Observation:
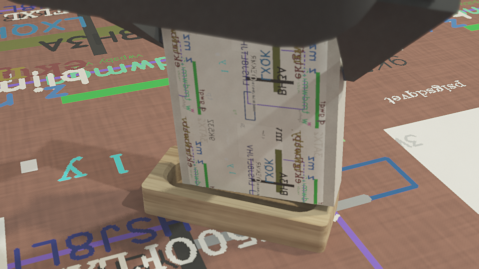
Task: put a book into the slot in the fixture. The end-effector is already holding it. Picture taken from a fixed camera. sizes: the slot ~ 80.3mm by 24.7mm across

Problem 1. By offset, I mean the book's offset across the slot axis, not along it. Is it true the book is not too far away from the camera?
Yes

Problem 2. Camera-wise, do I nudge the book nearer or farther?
farther

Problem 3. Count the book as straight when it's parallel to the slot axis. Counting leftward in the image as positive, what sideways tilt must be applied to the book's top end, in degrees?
-3°

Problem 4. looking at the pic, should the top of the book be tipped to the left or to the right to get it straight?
right

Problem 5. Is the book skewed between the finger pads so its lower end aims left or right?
Right

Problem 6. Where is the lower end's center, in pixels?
(260,181)

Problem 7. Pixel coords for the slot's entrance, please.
(241,182)

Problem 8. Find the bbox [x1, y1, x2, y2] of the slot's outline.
[166, 158, 319, 209]

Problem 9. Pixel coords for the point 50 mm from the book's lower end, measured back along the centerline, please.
(256,95)

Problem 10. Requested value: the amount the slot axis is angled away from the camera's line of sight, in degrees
52°

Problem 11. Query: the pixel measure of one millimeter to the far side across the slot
1.2

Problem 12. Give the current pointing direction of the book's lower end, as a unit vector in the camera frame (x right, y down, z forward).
[0.05, 0.85, 0.53]

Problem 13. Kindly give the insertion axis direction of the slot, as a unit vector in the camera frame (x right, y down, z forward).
[0.00, 0.84, 0.54]

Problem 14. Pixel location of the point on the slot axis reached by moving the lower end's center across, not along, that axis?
(241,178)
